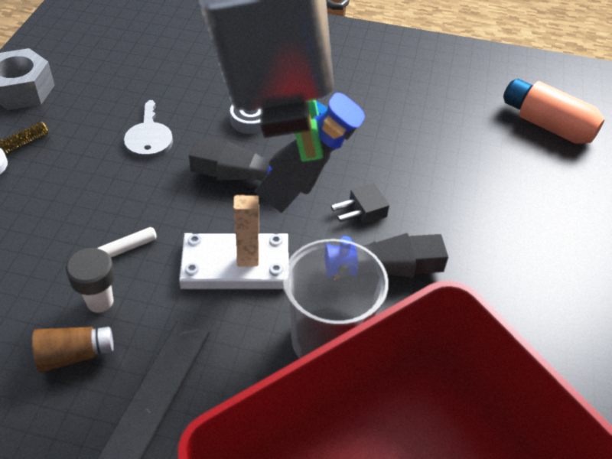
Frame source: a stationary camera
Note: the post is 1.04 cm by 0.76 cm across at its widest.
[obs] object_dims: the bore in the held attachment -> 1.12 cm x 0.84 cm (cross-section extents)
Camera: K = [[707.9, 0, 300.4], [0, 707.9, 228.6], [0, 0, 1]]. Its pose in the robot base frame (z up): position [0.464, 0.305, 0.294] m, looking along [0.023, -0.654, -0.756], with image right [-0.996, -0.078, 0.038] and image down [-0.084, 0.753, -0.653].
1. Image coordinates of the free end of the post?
(246, 202)
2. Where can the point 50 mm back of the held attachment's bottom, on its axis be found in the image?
(339, 118)
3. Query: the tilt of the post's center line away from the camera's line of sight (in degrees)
43 degrees
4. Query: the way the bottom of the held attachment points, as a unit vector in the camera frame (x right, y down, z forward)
[-0.52, 0.54, 0.66]
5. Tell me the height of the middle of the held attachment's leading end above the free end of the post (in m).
0.0043 m
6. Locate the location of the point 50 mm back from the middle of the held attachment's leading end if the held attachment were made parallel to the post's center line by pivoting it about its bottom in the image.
(274, 101)
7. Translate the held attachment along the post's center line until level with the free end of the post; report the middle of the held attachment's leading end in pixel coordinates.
(272, 202)
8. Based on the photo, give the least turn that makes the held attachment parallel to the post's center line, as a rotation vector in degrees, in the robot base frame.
[-1, 29, 0]
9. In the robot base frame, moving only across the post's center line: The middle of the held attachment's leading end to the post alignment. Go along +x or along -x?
+x
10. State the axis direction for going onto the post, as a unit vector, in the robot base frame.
[0.00, 0.00, -1.00]
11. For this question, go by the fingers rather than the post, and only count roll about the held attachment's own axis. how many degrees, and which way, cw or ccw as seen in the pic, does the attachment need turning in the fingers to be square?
24° ccw
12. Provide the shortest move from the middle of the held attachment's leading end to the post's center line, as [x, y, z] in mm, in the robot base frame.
[11.2, 1.2, 0.0]
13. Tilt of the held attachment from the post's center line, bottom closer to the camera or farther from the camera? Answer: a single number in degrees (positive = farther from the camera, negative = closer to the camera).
3
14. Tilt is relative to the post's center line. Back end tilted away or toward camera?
toward
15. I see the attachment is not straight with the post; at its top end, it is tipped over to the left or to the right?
It is tipped to the right.
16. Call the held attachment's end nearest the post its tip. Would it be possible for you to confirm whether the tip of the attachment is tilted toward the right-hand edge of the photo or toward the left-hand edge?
It is tilted toward the left-hand edge.
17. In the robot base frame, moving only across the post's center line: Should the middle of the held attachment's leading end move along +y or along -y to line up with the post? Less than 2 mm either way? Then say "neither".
neither
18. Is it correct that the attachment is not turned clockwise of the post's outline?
No
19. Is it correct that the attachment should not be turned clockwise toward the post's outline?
Yes
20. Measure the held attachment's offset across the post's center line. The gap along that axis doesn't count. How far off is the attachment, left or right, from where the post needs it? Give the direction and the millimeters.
11.3 mm right
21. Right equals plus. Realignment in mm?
-11.3 mm
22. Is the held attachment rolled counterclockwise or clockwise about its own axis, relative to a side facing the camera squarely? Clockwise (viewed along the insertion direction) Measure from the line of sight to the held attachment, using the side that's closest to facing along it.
counterclockwise
